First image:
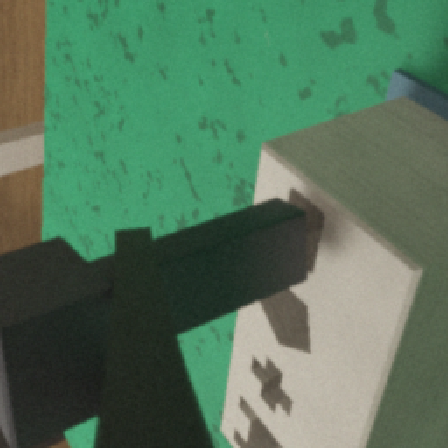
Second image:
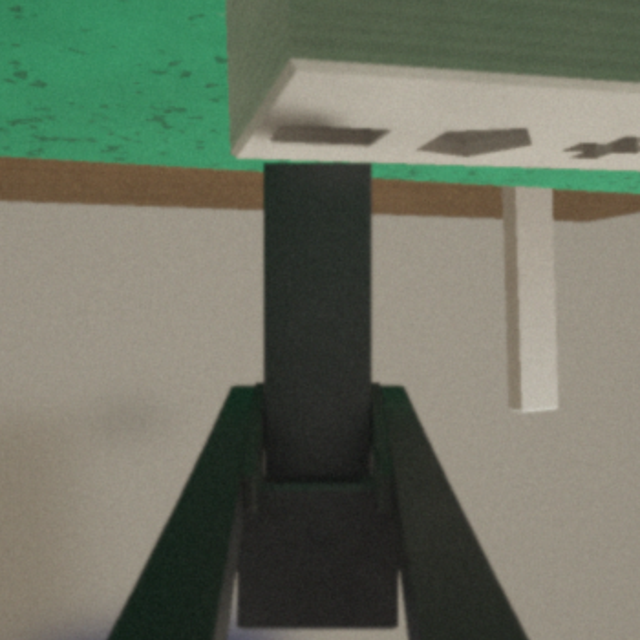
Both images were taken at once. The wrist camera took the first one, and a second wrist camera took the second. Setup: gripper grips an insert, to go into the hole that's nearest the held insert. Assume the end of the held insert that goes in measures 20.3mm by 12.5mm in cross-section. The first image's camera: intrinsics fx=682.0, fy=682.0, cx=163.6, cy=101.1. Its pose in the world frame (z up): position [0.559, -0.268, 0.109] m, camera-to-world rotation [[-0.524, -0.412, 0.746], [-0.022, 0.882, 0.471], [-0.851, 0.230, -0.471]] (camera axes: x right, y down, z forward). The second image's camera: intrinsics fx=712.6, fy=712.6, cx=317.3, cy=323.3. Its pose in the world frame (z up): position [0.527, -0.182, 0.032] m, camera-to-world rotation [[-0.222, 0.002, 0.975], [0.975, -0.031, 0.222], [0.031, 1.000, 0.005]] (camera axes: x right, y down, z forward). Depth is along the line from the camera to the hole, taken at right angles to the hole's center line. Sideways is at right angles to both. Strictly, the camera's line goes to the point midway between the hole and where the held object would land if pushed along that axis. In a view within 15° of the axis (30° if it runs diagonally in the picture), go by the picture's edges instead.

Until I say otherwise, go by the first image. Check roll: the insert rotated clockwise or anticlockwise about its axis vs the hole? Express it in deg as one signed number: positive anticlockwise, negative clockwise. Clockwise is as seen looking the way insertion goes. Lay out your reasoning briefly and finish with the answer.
Across its tip, its midline runs from x=290, y=203 to x=291, y=272
Matched to the hole, that would run from x=297, y=208 to x=285, y=266
So it's rolled about 16° anticlockwise
Answer: 16
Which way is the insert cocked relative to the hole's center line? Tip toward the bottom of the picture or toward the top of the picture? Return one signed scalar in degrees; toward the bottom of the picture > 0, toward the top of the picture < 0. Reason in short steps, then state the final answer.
Tip at x=291, y=238
50 mm back along its center line: x=126, y=301
If it were straight, that would be at x=127, y=307
The difference has a component of 6.2 px toward the top of the picture
At about 4.43 px/mm, that's 6.2 / 4.43 = 1.4 mm
Its tail end leans asin(1.4 / 50) = 2° that way, so its tip points toward the bottom of the picture
Answer: 2
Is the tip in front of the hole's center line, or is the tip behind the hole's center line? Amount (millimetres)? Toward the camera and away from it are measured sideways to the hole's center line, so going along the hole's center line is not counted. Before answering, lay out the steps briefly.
The first image: tip at x=291, y=238, hole at x=300, y=230
The second image: tip at x=317, y=169, hole at x=327, y=136
Let g be the gap along the axis, d the offset away from the first image's camera, and s the offset downward in the first image
s ≈ 0.9 mm
In the first image it looks 3.2 mm out along the axis: 0.82 g + 0.58 d = 3.2
In the second image it looks -2.2 mm across the axis (right is positive): 0.57 d + 0.82 s = -2.2
Solving: g = 7.5 mm, d = -5.2 mm
Answer: in front, 5.2 mm
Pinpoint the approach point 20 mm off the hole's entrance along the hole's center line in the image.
x=243, y=254
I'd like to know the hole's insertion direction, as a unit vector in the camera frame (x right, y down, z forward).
[0.85, -0.23, 0.47]
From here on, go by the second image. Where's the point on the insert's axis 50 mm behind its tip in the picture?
x=317, y=426
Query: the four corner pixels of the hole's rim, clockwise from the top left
x=282, y=125, x=391, y=129, x=367, y=147, x=267, y=143
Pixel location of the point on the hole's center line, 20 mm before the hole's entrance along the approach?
x=330, y=236
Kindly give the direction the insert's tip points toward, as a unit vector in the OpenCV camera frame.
[0.00, -1.00, -0.01]
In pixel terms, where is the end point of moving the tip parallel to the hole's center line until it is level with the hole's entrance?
x=316, y=131
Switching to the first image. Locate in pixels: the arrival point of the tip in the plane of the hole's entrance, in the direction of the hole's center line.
x=312, y=229
